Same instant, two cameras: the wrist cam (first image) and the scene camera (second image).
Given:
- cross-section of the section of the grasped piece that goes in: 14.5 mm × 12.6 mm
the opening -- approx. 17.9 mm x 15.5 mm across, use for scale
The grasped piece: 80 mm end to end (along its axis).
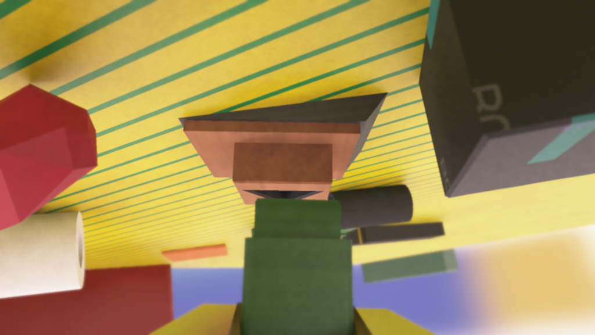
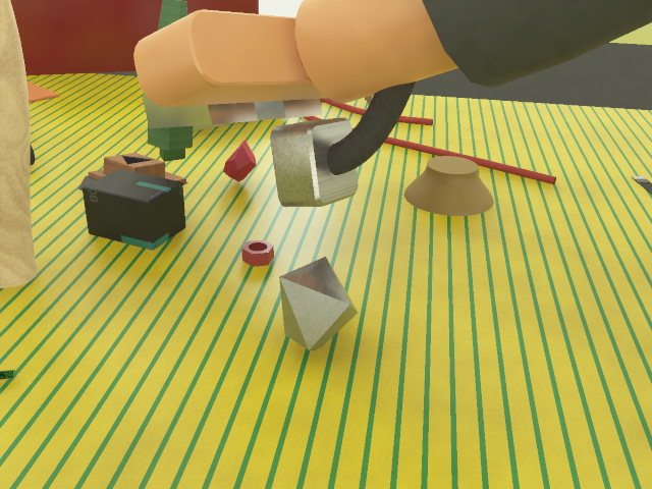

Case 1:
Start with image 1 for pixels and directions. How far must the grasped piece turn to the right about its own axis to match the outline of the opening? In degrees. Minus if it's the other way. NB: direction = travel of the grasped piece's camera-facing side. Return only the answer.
-3

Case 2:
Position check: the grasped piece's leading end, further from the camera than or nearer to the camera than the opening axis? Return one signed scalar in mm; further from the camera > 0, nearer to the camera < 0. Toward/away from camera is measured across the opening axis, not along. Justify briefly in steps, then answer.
Image 1: leading end at (296, 203), opening at (283, 195)
Image 2: leading end at (169, 158), opening at (134, 159)
Let g be the gap along the axis, d the offset away from image 1's camera, and s the offset to the right in image 1
s ≈ 2.7 mm
In image 1 it looks 1.4 mm out along the axis: 0.98 g + 0.21 d = 1.4
In image 2 it looks 17.8 mm across the axis (right is positive): -0.64 d - 0.76 s = 17.8
Solving: g = 8.1 mm, d = -31.0 mm
Answer: -31.0

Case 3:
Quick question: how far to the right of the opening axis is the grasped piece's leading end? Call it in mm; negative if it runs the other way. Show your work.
Leading end at (296, 203), opening at (283, 195)
Gap along the axis ≈ 8.2 mm
Pushed straight in, it lands at (297, 159)
Its miss has a component of 12.6 px to the right
Scale that way ≈ 4.61 px/mm
Offset = 12.6 / 4.61 = 2.7 mm
Answer: 2.7

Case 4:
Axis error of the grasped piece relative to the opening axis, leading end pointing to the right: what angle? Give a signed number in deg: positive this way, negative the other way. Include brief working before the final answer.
Leading end at (296, 203)
20 mm back along its center line: (294, 321)
If it were straight, that would be at (294, 321)
The difference has a component of 0.2 px to the left
At about 5.99 px/mm, that's 0.2 / 5.99 = 0.0 mm
Its back end leans asin(0.0 / 20) = 0° that way
Answer: 0
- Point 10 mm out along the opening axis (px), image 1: (282, 235)
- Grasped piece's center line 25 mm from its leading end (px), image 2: (171, 111)
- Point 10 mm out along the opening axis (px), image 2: (135, 142)
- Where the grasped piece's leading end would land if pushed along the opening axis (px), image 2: (168, 173)
